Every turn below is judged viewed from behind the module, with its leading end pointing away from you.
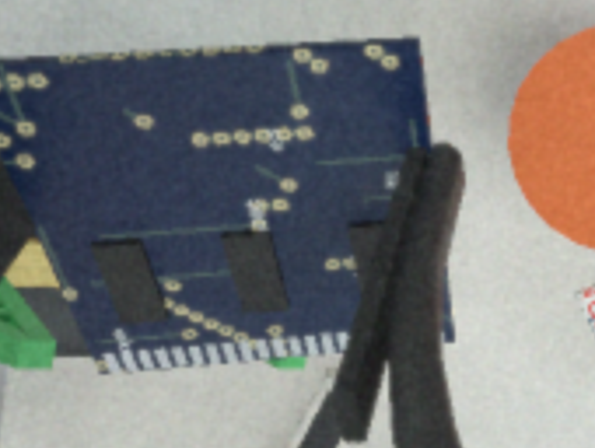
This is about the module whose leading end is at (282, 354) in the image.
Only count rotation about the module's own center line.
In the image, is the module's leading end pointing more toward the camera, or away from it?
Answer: Away
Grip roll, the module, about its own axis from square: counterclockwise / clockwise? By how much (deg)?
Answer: 10° counterclockwise
